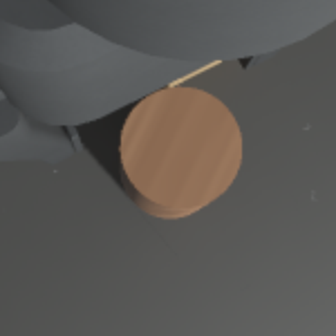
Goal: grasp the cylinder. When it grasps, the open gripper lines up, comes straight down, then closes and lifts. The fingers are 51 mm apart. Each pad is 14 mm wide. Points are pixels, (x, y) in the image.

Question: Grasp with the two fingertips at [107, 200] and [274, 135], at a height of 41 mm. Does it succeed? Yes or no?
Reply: Yes
